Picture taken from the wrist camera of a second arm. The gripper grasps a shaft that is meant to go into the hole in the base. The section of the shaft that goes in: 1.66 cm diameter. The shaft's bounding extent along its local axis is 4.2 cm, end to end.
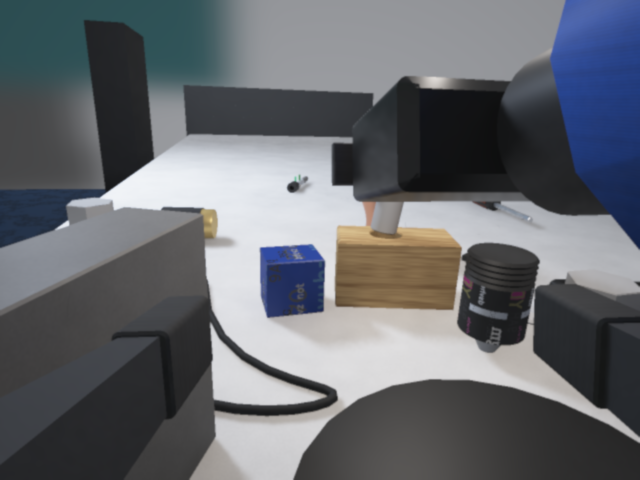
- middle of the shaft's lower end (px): (383, 230)
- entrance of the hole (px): (385, 233)
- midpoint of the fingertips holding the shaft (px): (391, 184)
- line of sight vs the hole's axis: 73°
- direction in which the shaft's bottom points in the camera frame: [-0.19, 0.95, 0.26]
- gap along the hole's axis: 2.0 mm
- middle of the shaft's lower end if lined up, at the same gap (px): (386, 230)
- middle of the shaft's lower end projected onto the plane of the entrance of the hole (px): (382, 234)
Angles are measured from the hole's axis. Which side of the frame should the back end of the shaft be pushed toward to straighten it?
Left
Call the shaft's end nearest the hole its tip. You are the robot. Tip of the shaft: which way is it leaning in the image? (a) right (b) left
b
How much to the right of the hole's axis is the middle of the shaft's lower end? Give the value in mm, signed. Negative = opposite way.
-1.8
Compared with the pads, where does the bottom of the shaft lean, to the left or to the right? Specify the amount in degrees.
9° left
